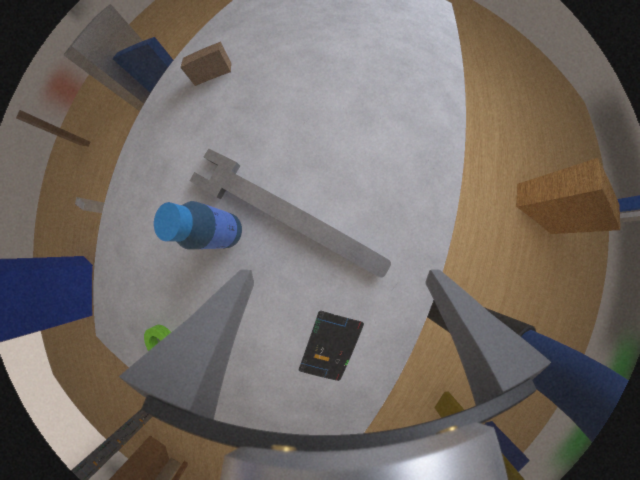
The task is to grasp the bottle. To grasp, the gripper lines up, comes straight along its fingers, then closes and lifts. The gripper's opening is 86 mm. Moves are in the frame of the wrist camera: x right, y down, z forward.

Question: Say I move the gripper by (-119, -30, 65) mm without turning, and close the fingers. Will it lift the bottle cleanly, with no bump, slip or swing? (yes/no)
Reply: yes
